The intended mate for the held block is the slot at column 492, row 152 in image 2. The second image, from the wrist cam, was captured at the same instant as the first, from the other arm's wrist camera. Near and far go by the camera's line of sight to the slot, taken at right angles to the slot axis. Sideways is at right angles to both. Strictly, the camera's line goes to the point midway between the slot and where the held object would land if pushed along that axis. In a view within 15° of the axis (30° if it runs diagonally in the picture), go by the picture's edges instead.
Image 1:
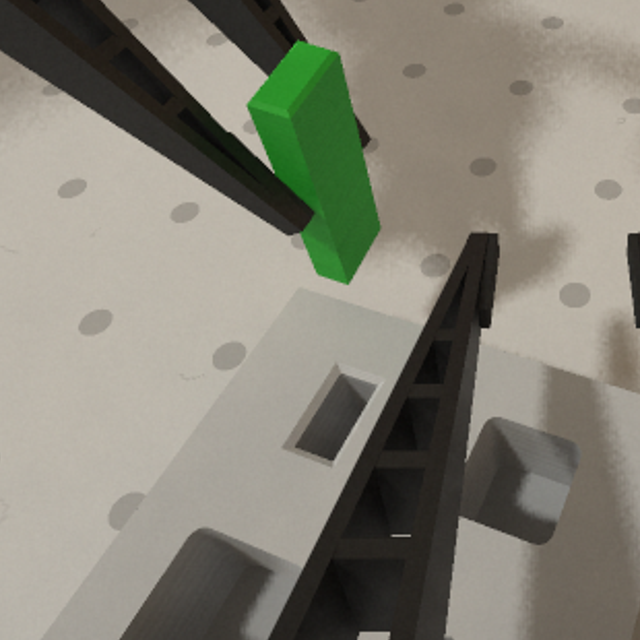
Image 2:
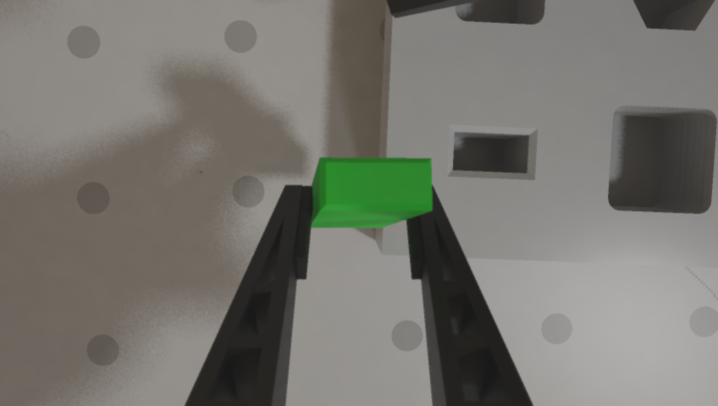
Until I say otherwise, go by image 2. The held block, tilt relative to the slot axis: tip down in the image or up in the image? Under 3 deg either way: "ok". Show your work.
Tip at (345, 210)
50 mm back along its center line: (372, 187)
If it were straight, that would be at (348, 232)
The difference has a component of 44.4 px up in the image
At about 6.57 px/mm, that's 44.4 / 6.57 = 6.8 mm
Its rear end leans asin(6.8 / 50) = 8° that way, so its tip points down in the image
Answer: Down
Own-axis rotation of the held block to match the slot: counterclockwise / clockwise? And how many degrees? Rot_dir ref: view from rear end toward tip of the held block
3 deg clockwise
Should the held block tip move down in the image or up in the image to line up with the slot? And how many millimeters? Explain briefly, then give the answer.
Tip at (345, 210), slot at (492, 152)
Gap along the axis ≈ 6.4 mm
Pushed straight in, it lands at (345, 209)
Its miss has a component of 56.5 px down in the image
Scale that way ≈ 4.27 px/mm
Offset = 56.5 / 4.27 = 13.2 mm
Answer: 13.2 mm up
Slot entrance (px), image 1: (335, 412)
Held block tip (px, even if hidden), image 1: (350, 252)
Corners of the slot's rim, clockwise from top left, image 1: (338, 369), (376, 382), (331, 458), (291, 443)
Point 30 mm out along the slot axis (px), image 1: (287, 335)
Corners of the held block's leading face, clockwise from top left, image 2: (312, 197), (377, 197), (378, 224), (312, 224)
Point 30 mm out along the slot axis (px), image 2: (527, 149)
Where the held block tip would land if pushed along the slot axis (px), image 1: (357, 269)
